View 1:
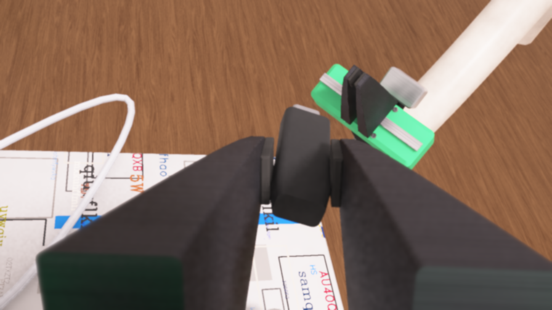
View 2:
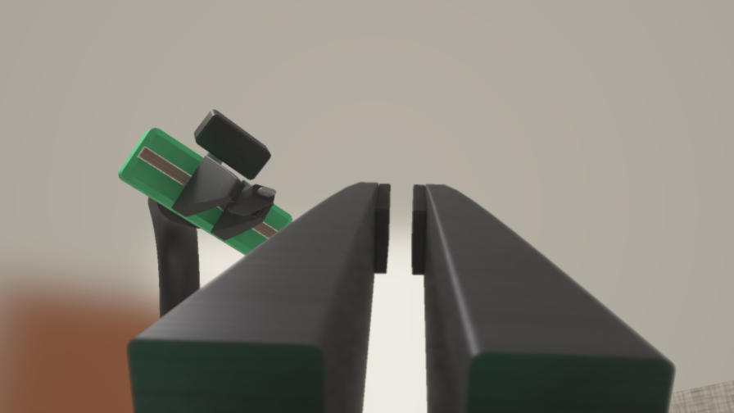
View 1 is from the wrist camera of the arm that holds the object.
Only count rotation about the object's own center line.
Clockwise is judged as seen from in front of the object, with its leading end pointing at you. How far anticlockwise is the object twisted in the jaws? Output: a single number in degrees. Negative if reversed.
17
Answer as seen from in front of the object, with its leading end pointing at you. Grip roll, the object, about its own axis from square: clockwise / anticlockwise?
anticlockwise
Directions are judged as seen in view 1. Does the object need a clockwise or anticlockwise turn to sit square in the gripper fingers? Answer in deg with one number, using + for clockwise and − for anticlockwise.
-17
